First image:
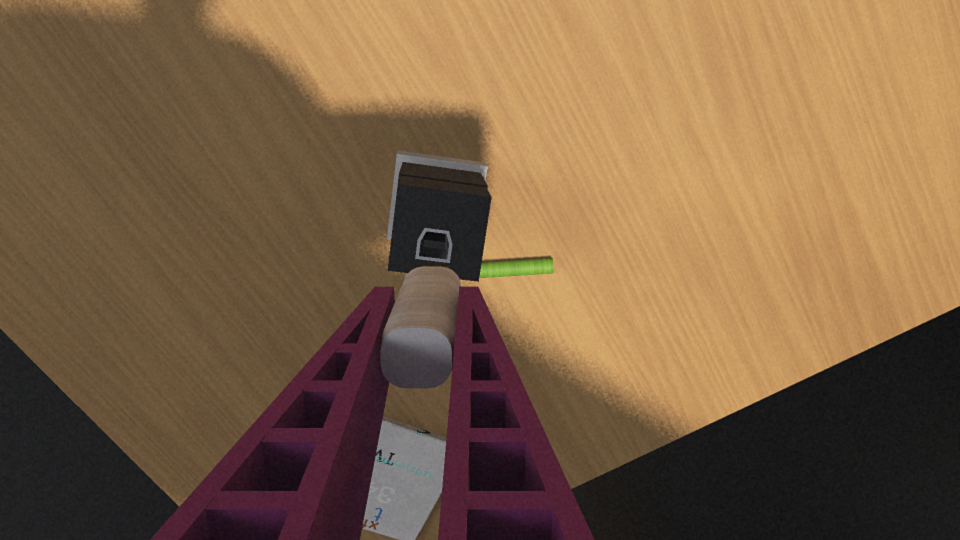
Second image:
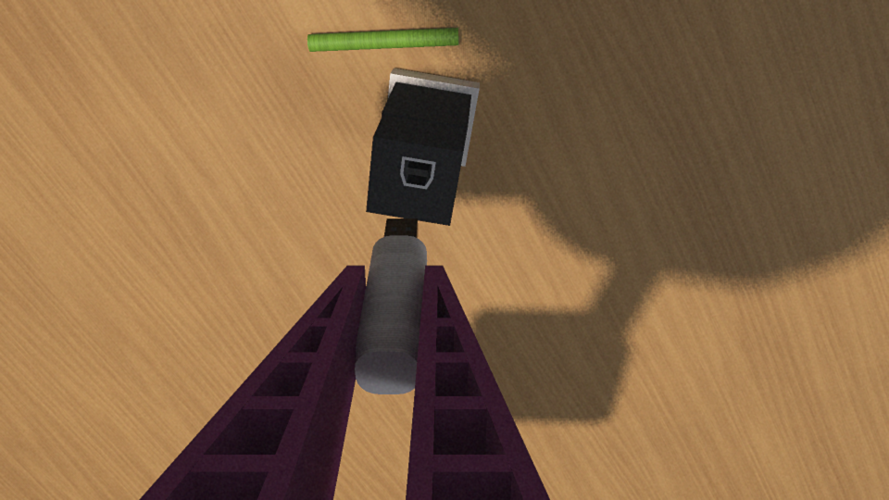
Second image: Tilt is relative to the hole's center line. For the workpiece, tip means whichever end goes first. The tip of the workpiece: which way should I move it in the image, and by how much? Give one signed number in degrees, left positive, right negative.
-4.3°

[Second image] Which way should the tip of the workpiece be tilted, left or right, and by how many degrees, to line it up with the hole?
Right, 4.3 degrees

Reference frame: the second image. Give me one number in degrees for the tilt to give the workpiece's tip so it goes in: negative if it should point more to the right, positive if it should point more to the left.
-4.3°

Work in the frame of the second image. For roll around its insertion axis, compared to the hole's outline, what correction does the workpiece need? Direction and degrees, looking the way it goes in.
Clockwise 8.4°

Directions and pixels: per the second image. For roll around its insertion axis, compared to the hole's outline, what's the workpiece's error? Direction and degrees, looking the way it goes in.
Counterclockwise 8.4°

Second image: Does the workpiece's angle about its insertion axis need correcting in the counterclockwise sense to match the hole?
No.
